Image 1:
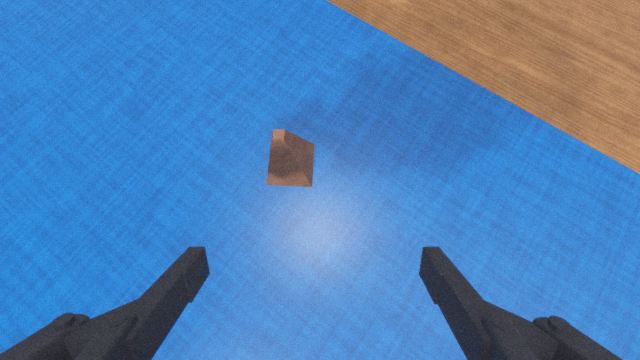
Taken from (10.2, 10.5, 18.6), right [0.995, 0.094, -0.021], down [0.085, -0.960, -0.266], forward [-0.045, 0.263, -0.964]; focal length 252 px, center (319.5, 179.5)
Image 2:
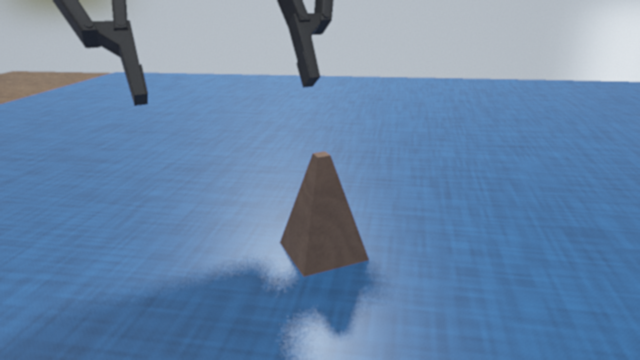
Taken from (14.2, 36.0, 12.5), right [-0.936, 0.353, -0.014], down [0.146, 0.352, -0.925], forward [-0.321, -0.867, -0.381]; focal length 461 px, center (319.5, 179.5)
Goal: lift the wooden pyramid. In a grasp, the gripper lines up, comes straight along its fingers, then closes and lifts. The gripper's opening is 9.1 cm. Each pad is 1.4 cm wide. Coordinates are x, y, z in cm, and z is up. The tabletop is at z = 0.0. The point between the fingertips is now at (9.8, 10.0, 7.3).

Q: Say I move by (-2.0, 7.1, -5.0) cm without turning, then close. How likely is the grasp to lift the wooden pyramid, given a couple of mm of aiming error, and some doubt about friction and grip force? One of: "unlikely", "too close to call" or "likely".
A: likely

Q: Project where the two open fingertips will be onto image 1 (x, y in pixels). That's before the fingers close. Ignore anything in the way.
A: (233, 148) and (363, 147)

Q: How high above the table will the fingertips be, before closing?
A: 2.3 cm
